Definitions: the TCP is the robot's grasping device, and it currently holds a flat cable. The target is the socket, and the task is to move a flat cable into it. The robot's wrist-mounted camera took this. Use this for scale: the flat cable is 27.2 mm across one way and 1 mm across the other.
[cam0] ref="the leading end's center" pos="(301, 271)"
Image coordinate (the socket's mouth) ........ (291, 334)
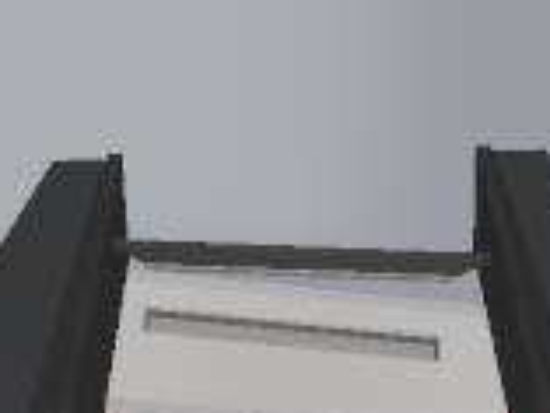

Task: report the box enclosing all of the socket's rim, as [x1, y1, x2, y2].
[143, 308, 438, 359]

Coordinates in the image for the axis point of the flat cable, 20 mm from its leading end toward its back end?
(301, 260)

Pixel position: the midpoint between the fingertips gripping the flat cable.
(299, 203)

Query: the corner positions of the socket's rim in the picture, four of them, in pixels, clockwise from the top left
(146, 308), (438, 338), (437, 359), (143, 330)

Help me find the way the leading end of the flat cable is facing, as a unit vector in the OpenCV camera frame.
[0.02, 0.20, 0.98]

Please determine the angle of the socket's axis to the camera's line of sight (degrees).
11

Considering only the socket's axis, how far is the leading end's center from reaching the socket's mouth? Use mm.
Unclear from nearly end-on: about 2 to 19 mm. A look from the side would settle it.

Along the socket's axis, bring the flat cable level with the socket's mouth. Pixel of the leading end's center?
(300, 292)

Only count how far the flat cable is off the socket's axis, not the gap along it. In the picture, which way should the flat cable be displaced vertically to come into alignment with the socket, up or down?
Down

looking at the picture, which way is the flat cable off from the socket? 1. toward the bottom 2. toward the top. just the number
2

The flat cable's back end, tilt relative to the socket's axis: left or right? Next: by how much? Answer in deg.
1° left

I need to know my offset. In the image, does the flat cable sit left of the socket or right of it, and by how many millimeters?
Right of it, 0.9 mm

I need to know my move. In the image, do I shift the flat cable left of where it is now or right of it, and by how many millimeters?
Left of it, 0.9 mm

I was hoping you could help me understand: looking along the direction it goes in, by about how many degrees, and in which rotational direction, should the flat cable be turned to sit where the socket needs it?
3° clockwise

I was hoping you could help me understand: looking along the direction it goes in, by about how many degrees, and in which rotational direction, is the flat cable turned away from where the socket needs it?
3° counterclockwise

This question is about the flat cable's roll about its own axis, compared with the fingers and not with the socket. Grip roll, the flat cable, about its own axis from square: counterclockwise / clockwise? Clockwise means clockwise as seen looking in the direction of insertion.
Clockwise

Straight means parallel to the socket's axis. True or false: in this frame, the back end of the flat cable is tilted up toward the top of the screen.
False
